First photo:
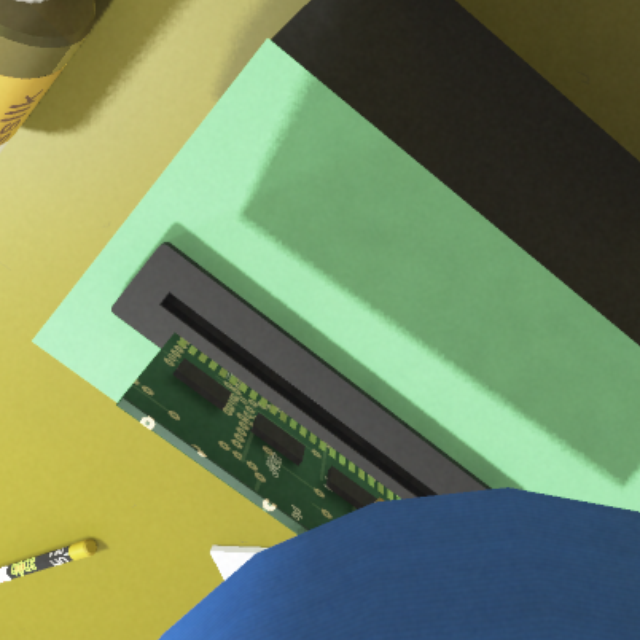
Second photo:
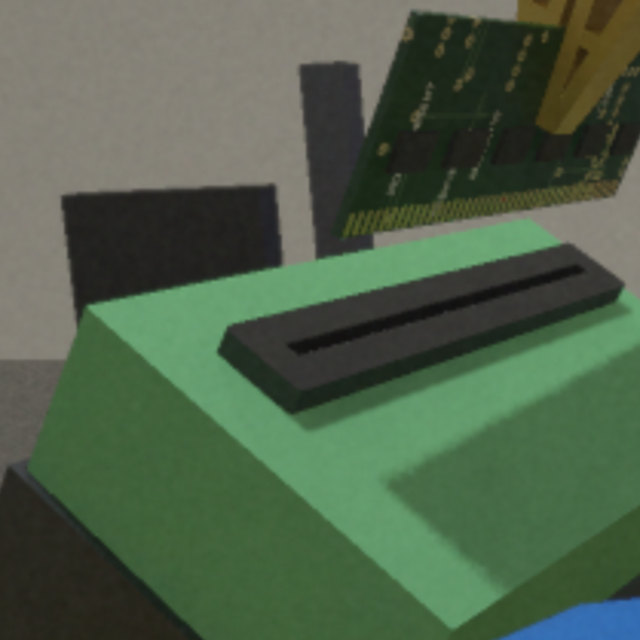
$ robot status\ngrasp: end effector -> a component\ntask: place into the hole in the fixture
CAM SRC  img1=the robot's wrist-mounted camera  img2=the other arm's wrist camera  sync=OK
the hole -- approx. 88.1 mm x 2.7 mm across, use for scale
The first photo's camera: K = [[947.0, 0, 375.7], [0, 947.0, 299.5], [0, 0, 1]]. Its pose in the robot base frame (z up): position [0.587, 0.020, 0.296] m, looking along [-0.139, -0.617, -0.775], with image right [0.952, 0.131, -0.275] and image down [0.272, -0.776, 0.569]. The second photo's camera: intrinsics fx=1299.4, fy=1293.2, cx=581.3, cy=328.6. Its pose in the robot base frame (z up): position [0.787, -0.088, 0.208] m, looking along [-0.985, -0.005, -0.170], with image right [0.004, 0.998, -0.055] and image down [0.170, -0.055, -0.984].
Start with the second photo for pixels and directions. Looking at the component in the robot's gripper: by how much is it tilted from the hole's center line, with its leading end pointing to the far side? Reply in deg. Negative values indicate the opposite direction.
-4.3

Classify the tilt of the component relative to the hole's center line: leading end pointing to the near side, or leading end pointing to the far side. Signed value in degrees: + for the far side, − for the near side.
-4.3

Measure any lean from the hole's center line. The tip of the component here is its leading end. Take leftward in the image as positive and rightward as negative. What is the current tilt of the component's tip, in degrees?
-4.4°

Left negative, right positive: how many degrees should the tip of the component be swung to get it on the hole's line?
-4.4°

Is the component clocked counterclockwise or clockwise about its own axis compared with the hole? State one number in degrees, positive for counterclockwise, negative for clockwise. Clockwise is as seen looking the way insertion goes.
1.0

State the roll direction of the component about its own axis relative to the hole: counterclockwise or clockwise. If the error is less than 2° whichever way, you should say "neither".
neither

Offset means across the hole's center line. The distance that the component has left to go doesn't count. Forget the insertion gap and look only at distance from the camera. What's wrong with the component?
Too close to the camera.

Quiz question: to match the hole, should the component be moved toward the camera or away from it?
Away from it
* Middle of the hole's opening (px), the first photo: [357, 443]
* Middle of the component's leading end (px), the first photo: [384, 491]
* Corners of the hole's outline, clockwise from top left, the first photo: [174, 296], [534, 567], [525, 577], [165, 308]
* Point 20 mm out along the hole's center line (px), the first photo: [366, 480]
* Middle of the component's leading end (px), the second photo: [497, 212]
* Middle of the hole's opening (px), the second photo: [462, 301]
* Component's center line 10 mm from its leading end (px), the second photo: [520, 157]
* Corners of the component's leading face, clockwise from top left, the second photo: [339, 233], [602, 194], [609, 198], [348, 238]
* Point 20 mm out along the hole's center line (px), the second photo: [512, 204]
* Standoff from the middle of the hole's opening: 19 mm
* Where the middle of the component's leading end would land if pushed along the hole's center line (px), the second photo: [450, 305]
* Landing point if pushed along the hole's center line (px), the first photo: [374, 454]

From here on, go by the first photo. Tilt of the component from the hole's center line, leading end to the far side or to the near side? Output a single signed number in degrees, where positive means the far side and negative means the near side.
-2.0

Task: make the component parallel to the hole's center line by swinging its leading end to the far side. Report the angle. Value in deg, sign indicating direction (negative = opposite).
2.0
